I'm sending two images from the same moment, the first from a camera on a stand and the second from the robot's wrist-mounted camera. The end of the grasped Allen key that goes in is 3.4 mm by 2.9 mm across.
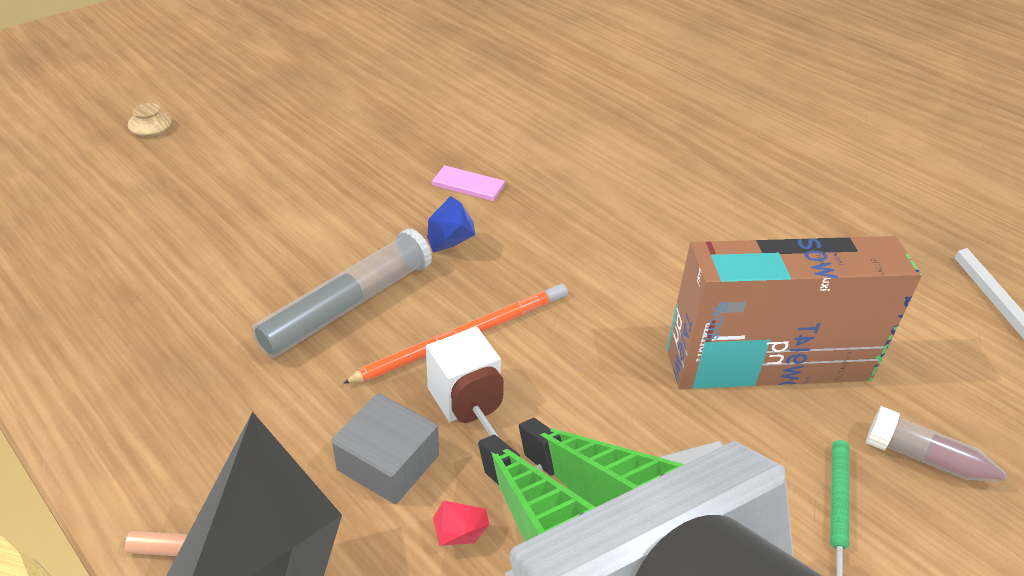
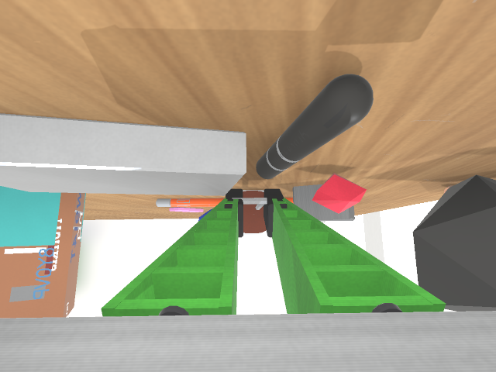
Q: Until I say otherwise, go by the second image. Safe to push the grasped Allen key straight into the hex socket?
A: Yes. It's lined up and straight, so slide it straight in.
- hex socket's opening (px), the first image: (473, 405)
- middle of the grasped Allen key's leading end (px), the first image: (475, 407)
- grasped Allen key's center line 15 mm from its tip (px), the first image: (490, 430)
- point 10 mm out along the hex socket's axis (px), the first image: (483, 420)
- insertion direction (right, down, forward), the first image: [-0.49, -0.60, 0.63]
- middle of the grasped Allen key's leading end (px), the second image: (257, 207)
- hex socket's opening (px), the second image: (257, 207)
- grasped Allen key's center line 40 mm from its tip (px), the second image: (262, 201)
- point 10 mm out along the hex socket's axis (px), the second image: (258, 206)
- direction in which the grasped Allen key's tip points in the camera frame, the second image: [-0.02, 0.16, 0.99]
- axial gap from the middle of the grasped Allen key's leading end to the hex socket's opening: 1.9 mm
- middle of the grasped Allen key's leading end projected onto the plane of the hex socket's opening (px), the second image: (257, 207)
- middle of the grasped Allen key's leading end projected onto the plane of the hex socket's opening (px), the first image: (473, 405)
